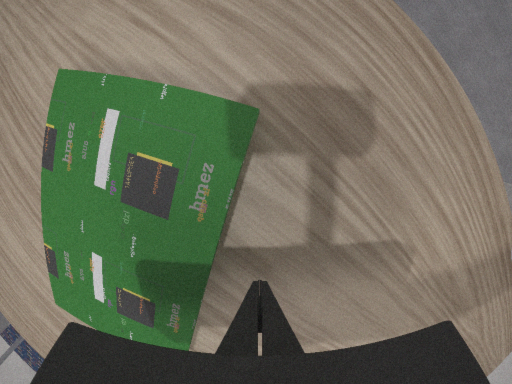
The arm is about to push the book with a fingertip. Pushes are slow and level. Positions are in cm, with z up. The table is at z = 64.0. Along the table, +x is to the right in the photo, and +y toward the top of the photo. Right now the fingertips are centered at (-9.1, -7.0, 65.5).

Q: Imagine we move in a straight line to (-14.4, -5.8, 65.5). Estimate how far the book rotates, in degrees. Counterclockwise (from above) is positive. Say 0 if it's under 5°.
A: 0
